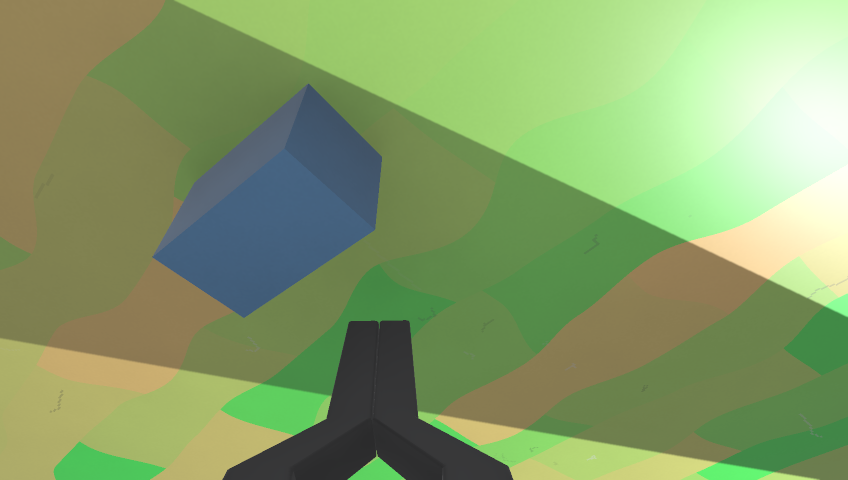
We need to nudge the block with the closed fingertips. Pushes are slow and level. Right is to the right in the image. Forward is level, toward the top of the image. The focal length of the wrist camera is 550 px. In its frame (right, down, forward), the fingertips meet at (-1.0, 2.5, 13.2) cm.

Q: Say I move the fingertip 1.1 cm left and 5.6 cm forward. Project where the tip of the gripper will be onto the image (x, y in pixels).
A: (299, 135)

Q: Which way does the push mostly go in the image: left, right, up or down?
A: up

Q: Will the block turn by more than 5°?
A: Yes.
